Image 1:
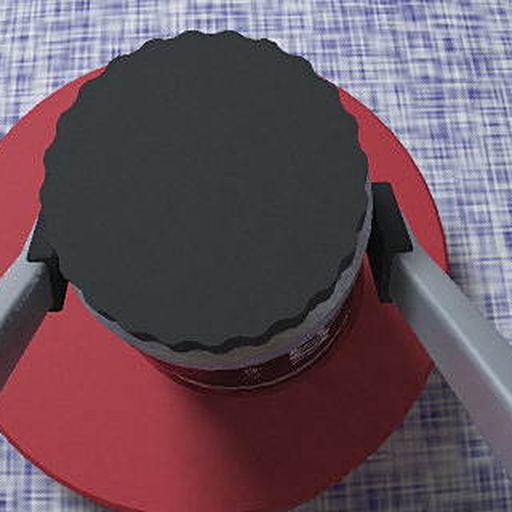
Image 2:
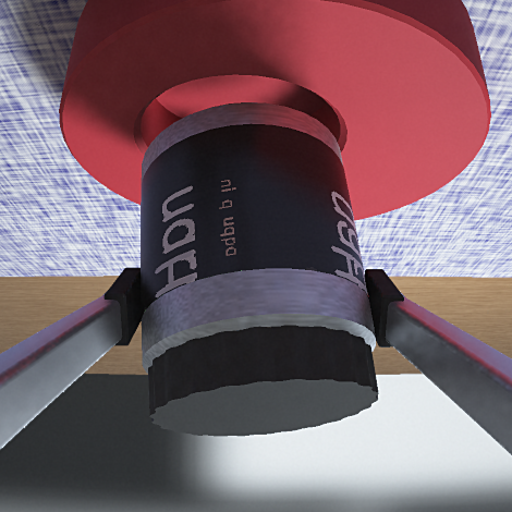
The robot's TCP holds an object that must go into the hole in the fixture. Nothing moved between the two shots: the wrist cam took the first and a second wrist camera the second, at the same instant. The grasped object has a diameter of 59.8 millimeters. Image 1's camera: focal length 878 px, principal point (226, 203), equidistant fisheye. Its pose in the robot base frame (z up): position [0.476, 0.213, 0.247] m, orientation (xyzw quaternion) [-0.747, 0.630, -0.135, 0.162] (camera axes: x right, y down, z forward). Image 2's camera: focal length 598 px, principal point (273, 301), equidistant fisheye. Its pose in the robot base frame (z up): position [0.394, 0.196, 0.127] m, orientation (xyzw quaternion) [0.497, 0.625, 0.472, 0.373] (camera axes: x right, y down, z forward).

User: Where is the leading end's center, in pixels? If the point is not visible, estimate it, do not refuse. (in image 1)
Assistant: (236, 271)
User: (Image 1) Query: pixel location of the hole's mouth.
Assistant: (238, 273)
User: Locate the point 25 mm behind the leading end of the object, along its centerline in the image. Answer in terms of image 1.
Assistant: (227, 248)
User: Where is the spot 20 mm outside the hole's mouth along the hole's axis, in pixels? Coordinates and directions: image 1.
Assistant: (239, 245)
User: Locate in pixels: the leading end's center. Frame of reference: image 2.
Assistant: (241, 165)
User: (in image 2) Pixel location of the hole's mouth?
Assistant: (240, 139)
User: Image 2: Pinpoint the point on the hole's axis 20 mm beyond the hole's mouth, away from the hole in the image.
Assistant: (238, 196)
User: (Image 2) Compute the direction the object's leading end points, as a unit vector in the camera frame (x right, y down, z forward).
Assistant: [-0.10, -0.91, 0.40]
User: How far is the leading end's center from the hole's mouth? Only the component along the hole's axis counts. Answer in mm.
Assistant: 11.1 mm
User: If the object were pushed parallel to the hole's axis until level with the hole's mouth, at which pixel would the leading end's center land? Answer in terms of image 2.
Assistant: (241, 134)
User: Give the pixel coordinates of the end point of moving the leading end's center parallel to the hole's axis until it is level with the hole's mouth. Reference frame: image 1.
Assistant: (236, 285)
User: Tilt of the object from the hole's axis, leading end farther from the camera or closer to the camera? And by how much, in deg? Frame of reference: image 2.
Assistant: 8° farther
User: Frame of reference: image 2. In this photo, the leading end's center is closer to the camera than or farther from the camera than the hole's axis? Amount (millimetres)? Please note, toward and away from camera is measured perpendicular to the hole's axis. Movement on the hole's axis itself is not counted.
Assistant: 3.4 mm closer
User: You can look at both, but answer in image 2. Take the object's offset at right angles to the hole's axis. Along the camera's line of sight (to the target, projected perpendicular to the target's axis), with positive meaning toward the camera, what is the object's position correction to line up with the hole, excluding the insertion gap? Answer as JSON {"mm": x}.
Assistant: {"mm": -3.4}
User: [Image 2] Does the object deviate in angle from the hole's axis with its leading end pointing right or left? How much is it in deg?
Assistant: 5° left
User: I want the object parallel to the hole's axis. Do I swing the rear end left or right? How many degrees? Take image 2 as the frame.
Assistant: 5° left
